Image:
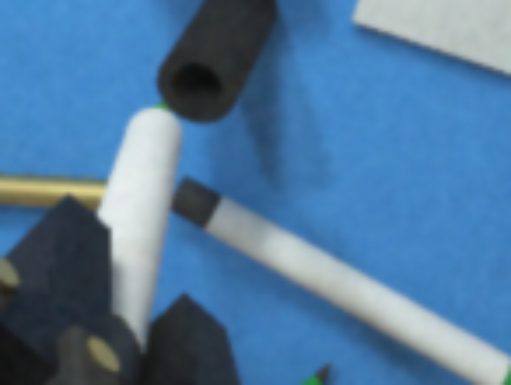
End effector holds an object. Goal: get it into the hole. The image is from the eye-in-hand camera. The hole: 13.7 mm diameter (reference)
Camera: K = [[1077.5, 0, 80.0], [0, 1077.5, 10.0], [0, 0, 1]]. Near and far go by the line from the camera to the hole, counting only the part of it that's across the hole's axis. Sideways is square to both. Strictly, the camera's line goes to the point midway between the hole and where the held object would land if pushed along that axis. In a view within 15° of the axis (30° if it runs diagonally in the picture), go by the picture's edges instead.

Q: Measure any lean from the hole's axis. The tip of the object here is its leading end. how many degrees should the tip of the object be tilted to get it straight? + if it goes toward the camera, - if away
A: +16°
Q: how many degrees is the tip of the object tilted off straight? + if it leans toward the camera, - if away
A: -16°
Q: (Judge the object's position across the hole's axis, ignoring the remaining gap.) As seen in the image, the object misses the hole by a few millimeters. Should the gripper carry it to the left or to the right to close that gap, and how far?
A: To the right, 5.3 mm
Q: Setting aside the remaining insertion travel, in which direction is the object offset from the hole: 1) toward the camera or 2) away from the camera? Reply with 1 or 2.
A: 2
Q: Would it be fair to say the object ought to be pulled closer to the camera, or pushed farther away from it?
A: pulled
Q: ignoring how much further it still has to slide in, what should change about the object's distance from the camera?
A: make it closer
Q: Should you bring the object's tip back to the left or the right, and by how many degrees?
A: The right, 5°
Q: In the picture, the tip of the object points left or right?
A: left
